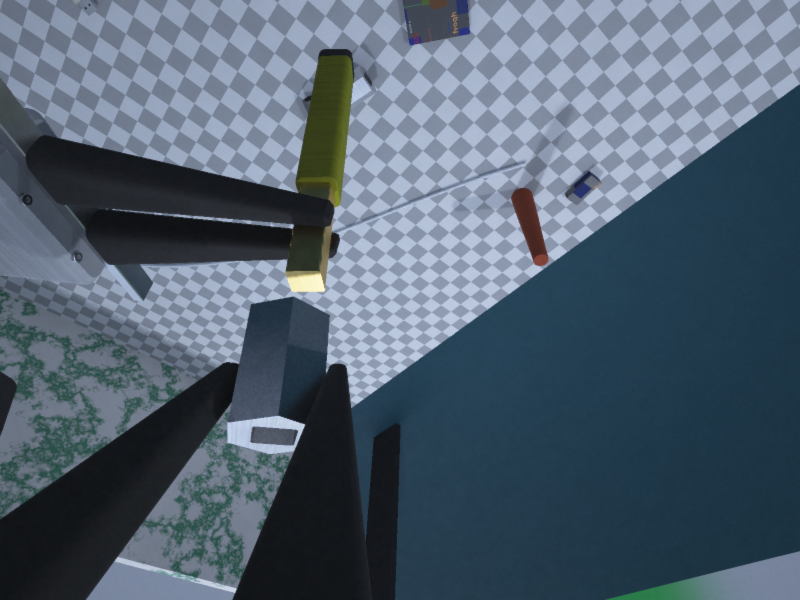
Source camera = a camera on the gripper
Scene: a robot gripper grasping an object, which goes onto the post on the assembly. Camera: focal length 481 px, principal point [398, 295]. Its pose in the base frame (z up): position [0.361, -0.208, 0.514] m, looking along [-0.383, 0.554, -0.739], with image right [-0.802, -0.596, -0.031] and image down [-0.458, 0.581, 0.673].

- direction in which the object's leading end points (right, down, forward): [-0.03, -0.79, 0.61]
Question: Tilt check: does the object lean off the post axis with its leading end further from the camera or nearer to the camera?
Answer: further
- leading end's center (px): [288, 321]
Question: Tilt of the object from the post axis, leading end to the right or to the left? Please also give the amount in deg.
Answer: left, 1°
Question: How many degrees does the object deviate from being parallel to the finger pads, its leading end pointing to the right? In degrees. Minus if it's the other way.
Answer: -3
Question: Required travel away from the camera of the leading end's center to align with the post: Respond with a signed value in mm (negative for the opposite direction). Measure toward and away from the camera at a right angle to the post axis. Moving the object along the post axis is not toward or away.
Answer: -1.0
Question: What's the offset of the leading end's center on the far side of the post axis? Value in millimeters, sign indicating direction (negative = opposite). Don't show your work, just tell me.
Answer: 1.0
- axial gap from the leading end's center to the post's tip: 17.2 mm
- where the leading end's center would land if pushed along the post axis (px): [295, 281]
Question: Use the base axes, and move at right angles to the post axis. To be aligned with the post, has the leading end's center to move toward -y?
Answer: yes
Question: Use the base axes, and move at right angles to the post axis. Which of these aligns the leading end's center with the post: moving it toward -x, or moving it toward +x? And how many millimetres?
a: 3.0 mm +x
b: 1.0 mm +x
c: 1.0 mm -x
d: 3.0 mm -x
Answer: d
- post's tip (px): [305, 281]
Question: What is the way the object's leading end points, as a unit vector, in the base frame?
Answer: [0.15, -0.10, -0.98]
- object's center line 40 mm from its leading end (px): [274, 432]
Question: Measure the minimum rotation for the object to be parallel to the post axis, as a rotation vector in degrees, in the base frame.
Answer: [-3, 0, -1]
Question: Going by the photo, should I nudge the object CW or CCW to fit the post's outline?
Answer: Nudge it 17° CCW.
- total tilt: 3°
